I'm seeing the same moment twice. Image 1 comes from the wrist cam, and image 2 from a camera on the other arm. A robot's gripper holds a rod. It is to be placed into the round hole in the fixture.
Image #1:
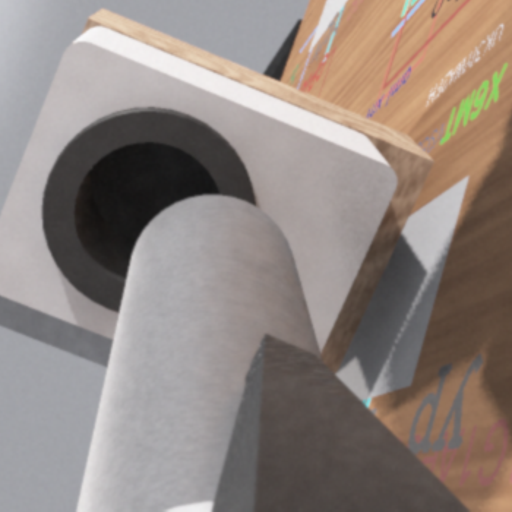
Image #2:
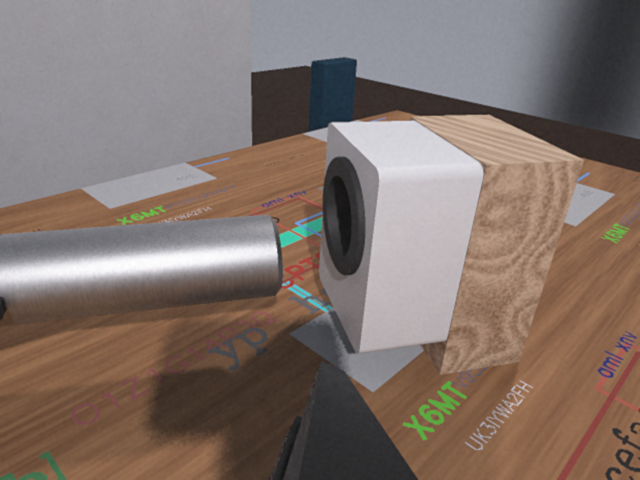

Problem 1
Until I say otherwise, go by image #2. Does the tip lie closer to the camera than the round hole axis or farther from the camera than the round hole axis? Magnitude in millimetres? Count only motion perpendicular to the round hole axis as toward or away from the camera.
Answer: 6.4 mm farther
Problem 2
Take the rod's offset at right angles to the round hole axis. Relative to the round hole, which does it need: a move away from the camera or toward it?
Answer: toward
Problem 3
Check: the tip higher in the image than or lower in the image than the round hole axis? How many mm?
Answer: 12.4 mm lower
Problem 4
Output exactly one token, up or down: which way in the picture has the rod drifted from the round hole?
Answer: down
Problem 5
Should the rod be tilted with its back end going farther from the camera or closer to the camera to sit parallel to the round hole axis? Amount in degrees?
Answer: 0°
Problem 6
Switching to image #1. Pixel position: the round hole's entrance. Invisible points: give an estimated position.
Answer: x=148, y=215
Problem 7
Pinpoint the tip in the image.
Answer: x=212, y=272
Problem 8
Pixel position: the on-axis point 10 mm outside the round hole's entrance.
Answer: x=146, y=227
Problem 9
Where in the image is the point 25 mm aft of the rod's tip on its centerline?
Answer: x=213, y=317
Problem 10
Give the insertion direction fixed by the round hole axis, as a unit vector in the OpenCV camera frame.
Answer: [0.00, -0.18, 0.98]
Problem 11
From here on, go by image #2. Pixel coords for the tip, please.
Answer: x=276, y=254
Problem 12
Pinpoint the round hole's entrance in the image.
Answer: x=338, y=216
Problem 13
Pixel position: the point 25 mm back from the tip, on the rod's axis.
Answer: x=208, y=261
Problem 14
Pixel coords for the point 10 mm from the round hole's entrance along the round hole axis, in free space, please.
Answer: x=312, y=218
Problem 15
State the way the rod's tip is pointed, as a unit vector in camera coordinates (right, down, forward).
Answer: [0.97, -0.09, 0.24]
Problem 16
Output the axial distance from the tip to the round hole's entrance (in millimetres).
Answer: 23.7
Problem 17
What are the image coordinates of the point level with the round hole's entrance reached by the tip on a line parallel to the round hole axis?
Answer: x=336, y=249
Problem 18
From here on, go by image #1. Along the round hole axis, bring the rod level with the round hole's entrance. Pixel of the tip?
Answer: x=212, y=238
